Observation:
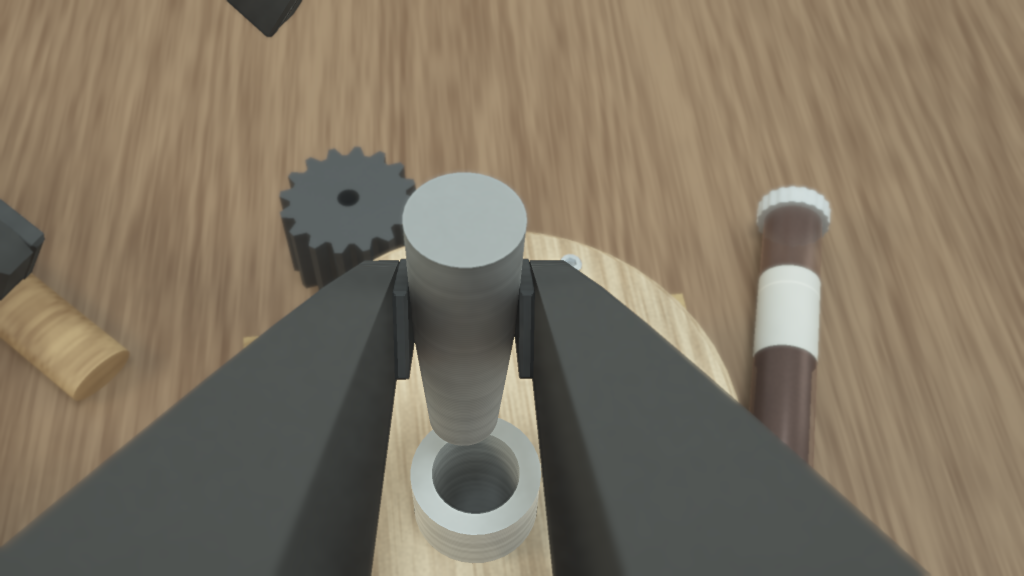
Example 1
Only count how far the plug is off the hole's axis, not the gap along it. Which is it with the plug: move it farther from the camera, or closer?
Move it closer to the camera, 3.7 mm.

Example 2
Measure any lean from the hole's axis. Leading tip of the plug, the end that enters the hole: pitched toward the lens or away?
Toward the lens

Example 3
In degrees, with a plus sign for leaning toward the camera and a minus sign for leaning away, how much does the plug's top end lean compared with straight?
-2°

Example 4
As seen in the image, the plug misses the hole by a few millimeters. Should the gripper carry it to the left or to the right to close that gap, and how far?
To the right, 1.8 mm

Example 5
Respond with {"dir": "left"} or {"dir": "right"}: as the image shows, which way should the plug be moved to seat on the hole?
{"dir": "right"}
